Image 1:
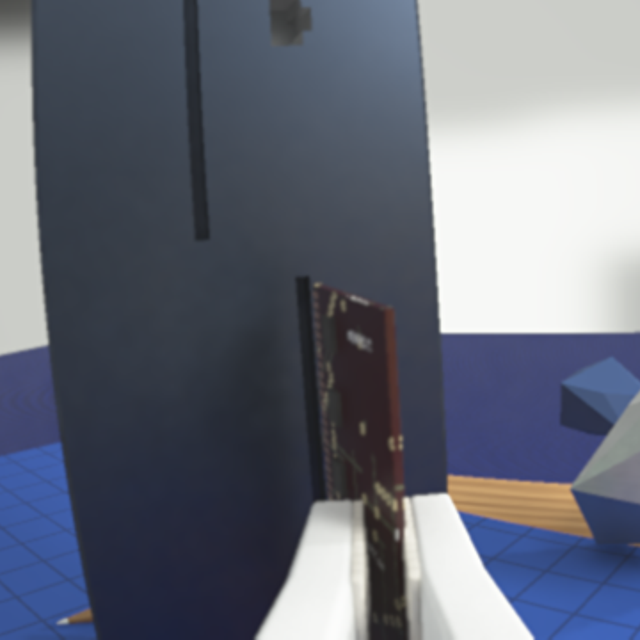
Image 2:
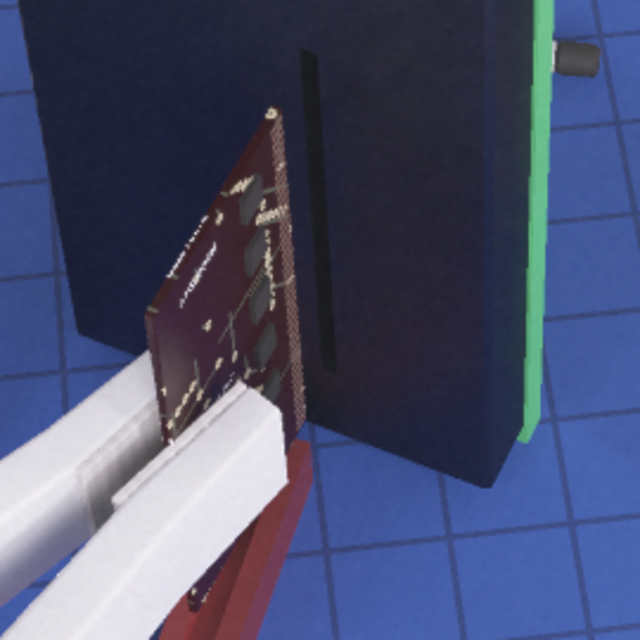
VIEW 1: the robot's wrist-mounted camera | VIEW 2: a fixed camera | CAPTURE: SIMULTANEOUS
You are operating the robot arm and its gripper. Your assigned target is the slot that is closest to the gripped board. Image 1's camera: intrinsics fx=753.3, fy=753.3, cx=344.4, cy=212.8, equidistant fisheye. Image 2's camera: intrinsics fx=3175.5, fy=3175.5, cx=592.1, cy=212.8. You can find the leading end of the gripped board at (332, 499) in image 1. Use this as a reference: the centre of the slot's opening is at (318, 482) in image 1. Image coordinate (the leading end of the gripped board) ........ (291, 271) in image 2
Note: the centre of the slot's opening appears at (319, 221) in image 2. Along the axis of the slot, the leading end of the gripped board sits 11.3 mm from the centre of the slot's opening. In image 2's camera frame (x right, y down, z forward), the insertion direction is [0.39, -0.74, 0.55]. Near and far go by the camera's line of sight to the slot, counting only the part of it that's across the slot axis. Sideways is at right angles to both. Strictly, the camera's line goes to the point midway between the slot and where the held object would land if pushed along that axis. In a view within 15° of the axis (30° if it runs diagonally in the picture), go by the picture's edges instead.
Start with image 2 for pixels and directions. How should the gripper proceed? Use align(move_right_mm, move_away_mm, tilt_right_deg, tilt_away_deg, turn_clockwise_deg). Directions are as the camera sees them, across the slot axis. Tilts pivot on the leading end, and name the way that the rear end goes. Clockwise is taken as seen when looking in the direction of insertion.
align(-0.1, 0.2, 0, 0, 0)
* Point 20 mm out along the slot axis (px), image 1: (342, 514)
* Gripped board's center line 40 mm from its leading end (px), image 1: (397, 582)
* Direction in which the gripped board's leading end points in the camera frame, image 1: [-0.28, 0.01, 0.96]
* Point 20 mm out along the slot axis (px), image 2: (267, 311)
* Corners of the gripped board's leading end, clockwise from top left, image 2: (273, 112), (282, 116), (306, 410), (298, 407)
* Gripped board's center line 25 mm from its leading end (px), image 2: (224, 386)
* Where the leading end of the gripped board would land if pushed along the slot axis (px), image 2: (320, 221)
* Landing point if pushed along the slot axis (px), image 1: (318, 481)
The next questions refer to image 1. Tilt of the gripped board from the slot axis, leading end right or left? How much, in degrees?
0°
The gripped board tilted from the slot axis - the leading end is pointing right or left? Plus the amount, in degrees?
0°
